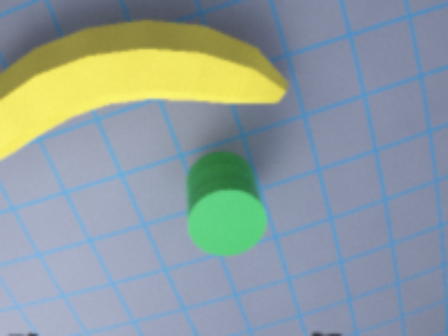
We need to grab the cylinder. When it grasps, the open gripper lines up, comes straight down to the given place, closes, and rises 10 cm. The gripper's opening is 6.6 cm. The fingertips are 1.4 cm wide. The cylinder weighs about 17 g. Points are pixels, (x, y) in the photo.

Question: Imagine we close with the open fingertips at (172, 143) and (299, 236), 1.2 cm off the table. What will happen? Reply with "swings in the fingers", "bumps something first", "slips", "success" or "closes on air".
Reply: success
